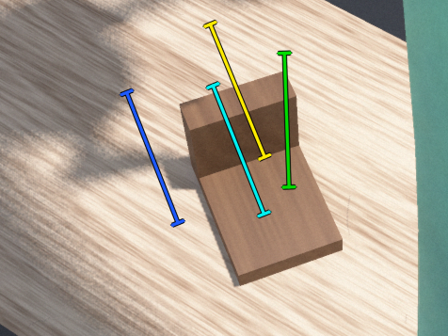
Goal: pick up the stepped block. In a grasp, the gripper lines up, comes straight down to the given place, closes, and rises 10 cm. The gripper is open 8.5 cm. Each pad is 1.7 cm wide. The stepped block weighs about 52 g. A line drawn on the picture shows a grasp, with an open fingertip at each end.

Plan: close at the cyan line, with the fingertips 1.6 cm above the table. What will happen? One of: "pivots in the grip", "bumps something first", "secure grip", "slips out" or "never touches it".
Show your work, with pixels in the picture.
Open fingertips: [212, 85] and [264, 213]
Way in: clear.
The fingers overlap it by 3.8 cm from their tips.
Width at the pads: 1.6 cm
Once gripped, the pads press on it head-on.
Weight: about 52 g
Center of mass: [254, 166], 1.7 cm horizontally from the middle of where it's gripped
The pads can hold that.
Answer: secure grip
